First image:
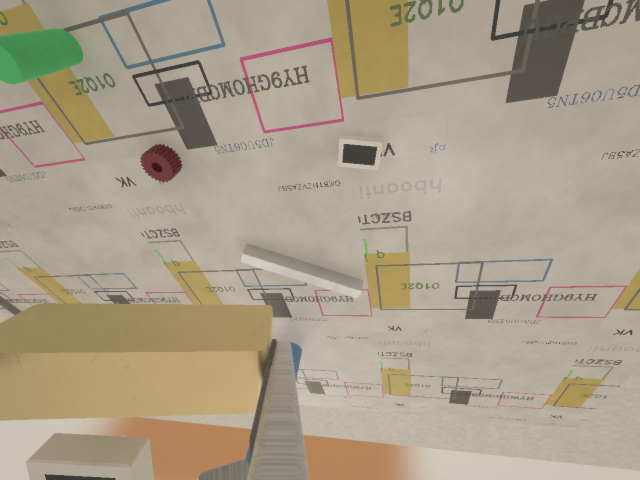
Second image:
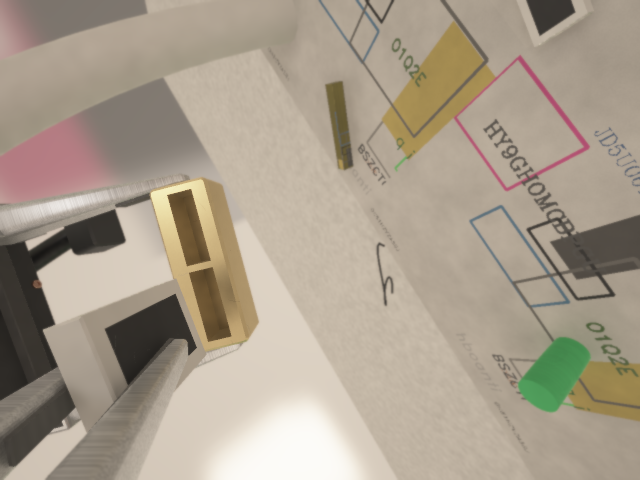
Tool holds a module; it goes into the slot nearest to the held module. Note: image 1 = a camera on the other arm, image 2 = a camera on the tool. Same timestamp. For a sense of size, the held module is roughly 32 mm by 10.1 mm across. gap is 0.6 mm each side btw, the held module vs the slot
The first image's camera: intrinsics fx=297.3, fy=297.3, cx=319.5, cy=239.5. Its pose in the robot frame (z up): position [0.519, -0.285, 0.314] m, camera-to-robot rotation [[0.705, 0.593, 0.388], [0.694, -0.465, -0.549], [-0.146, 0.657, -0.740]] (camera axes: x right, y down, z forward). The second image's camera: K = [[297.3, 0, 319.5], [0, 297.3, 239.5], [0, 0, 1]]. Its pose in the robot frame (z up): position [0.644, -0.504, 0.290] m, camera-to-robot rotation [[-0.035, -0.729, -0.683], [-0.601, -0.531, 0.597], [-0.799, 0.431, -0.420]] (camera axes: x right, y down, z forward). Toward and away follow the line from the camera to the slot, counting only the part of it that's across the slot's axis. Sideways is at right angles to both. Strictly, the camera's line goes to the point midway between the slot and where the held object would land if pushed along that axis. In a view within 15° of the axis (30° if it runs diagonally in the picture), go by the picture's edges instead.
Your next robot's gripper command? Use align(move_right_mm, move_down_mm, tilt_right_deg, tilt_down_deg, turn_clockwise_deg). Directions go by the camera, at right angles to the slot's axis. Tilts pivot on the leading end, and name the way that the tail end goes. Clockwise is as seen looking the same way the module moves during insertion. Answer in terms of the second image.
align(4.1, -0.4, 0, 0, 6)

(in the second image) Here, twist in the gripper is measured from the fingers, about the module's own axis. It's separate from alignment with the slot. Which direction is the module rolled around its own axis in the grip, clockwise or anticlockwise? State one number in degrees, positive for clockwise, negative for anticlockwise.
-21.4
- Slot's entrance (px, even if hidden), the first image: (87, 385)
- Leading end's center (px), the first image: (90, 447)
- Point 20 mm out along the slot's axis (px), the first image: (96, 436)
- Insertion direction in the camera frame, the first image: [0.05, -0.97, -0.25]
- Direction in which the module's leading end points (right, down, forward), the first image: [0.05, -0.97, -0.25]
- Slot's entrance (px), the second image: (210, 304)
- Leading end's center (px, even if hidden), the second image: (180, 320)
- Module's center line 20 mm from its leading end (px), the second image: (150, 341)
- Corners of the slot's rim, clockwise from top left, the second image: (188, 272), (212, 266), (231, 336), (208, 342)
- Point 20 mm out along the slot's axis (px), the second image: (190, 319)
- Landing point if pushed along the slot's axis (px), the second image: (201, 305)
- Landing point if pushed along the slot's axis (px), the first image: (81, 395)

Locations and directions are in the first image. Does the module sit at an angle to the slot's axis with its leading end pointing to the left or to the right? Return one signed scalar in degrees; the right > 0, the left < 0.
0.0
